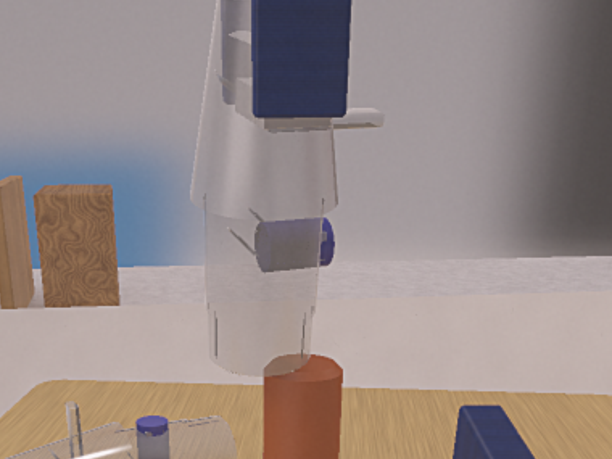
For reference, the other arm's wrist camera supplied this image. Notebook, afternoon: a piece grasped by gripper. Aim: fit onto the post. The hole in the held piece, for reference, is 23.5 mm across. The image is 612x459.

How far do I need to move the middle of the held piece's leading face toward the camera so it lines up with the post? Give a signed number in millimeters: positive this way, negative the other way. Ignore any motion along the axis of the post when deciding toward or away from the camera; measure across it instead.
-2.4
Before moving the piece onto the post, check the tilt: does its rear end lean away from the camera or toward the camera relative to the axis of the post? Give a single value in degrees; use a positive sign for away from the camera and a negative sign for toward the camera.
-11
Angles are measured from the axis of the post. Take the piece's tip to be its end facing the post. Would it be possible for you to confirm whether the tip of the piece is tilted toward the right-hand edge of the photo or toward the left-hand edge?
It is tilted toward the left-hand edge.
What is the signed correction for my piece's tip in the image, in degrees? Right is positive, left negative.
2°
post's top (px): x=303, y=362
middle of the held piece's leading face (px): x=258, y=352
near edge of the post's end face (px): x=304, y=372
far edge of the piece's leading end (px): x=260, y=331
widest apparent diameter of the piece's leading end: 102 px
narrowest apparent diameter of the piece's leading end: 46 px
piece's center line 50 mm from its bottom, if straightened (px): x=259, y=151
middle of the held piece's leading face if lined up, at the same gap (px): x=303, y=351
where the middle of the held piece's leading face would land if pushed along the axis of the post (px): x=258, y=364
